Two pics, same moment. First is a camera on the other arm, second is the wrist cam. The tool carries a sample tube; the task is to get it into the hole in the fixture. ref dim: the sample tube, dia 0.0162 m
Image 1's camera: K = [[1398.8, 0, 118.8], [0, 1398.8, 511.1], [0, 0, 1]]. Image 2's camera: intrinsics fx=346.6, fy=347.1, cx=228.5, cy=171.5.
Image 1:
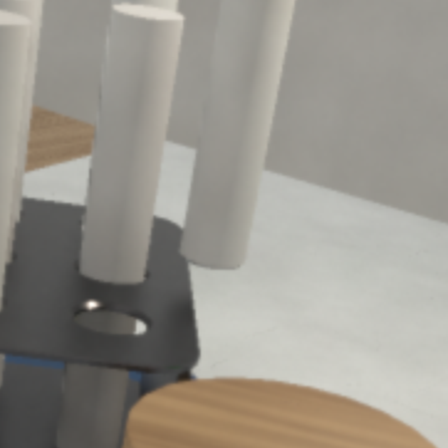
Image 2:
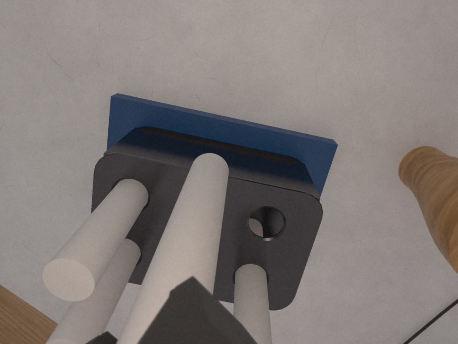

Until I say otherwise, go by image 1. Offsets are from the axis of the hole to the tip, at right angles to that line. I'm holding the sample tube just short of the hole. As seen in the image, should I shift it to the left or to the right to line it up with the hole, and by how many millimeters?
To the left, 21 mm
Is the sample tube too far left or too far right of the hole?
right
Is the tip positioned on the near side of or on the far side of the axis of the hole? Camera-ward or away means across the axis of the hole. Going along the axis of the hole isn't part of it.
Far side
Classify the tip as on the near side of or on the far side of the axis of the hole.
Far side
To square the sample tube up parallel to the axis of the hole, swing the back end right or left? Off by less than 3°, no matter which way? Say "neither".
neither
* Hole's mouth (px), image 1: [110, 318]
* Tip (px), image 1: [211, 259]
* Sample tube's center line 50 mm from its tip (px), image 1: [249, 48]
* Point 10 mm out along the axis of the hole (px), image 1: [117, 275]
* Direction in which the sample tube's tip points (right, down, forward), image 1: [-0.14, 0.87, 0.48]
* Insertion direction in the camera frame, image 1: [-0.14, 0.87, 0.48]
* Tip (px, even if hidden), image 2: [210, 170]
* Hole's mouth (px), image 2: [266, 223]
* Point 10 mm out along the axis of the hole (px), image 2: [267, 235]
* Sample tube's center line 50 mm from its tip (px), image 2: [193, 230]
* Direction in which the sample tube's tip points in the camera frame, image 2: [0.05, -0.36, 0.93]
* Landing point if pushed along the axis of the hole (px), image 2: [211, 164]
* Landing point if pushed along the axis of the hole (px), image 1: [207, 284]
